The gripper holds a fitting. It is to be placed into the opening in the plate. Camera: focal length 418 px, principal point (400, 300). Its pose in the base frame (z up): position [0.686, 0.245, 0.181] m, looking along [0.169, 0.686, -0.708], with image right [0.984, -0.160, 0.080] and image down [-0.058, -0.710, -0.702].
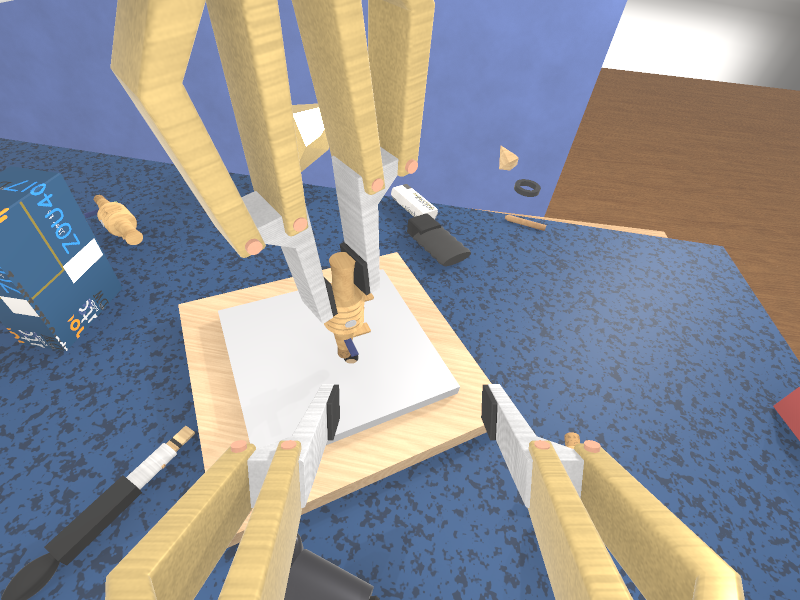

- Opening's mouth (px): (351, 357)
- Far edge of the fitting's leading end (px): (344, 347)
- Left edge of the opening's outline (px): (343, 357)
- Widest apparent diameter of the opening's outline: 15 px
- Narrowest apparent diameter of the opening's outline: 12 px
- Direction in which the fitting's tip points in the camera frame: [-0.08, 0.70, 0.71]
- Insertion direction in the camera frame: [-0.08, 0.70, 0.71]
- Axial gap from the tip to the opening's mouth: 7.7 mm
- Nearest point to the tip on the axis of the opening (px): (351, 348)
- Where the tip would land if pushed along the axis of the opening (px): (344, 362)
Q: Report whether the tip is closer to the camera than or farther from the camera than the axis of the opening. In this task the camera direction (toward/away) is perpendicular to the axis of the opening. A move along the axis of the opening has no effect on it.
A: Closer
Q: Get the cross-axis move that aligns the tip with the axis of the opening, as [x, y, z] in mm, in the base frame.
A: [3.6, 2.7, 0.0]
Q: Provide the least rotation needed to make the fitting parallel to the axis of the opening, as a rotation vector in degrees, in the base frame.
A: [0, 0, 0]
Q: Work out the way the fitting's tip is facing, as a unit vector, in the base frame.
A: [0.00, 0.00, -1.00]
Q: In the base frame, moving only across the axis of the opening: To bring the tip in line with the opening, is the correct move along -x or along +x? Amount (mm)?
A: +x, 3.6 mm
